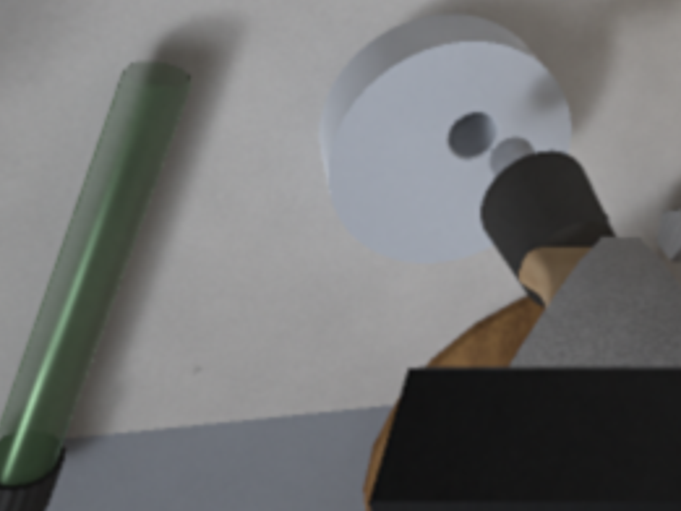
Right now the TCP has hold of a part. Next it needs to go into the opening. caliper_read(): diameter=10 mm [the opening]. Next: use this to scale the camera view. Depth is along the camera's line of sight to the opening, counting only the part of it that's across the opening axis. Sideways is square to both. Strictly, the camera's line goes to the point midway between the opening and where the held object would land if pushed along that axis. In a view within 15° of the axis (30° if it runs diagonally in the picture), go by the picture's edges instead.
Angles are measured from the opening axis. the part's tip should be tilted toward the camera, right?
no
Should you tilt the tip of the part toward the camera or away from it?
away
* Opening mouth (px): (473, 135)
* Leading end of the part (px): (510, 156)
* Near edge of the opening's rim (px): (462, 117)
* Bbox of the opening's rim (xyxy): [449, 113, 497, 158]
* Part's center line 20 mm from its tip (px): (548, 222)
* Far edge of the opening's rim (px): (484, 153)
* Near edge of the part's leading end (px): (501, 141)
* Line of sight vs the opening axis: 33°
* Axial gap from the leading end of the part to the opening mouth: 11 mm
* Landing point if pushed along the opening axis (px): (493, 129)
